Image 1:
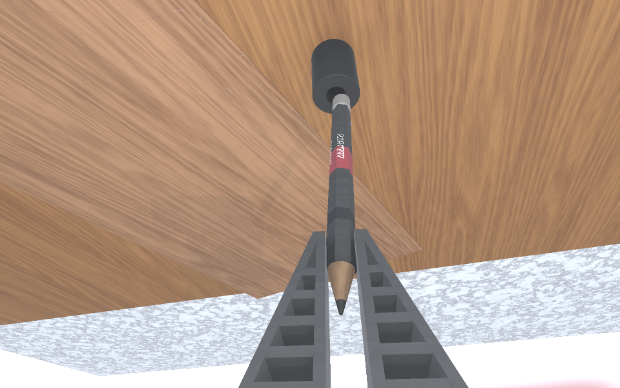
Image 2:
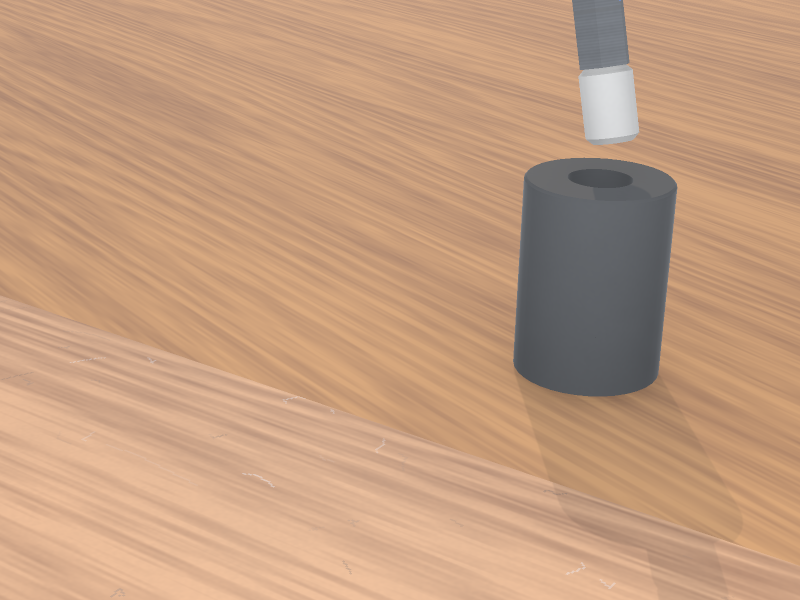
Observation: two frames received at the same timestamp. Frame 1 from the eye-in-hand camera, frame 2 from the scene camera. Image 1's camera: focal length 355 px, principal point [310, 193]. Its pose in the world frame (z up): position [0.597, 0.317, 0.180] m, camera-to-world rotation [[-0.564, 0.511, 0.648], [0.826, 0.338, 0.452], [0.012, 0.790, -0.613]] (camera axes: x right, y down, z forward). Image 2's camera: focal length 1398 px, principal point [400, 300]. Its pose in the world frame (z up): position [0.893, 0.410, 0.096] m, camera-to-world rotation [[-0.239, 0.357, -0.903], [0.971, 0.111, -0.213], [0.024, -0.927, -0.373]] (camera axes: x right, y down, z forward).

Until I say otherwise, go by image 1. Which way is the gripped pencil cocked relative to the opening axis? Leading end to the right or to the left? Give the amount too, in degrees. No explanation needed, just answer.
3 degrees right
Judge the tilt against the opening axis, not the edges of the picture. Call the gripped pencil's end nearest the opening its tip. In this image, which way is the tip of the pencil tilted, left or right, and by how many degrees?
Right, 3 degrees
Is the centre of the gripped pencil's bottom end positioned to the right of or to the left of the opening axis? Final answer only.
right
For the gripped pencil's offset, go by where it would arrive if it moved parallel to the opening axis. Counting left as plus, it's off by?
-2.3 mm
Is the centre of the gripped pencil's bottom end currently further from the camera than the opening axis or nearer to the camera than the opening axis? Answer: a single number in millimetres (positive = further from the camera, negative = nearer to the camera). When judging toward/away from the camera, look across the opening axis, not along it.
-0.5
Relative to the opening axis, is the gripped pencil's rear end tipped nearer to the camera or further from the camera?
nearer
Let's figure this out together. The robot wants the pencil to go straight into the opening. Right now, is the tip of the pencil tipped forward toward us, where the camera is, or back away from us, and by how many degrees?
Back away from us, 14 degrees.
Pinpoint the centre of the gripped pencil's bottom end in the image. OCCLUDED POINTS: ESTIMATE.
[341, 101]
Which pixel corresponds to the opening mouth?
[336, 95]
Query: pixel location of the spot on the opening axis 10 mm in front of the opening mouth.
[337, 108]
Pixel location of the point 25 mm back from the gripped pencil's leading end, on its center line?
[341, 125]
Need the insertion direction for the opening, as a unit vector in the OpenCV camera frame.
[-0.01, -0.79, 0.61]
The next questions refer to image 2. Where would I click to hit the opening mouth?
[600, 178]
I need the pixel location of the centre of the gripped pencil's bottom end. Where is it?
[613, 141]
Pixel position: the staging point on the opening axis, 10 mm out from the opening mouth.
[605, 116]
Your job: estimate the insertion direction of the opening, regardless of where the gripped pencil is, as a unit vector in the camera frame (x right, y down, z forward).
[-0.02, 0.93, 0.37]
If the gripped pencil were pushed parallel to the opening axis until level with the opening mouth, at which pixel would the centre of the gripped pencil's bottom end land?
[610, 175]
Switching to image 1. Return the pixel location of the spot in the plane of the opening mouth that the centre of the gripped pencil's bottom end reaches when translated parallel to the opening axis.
[340, 94]
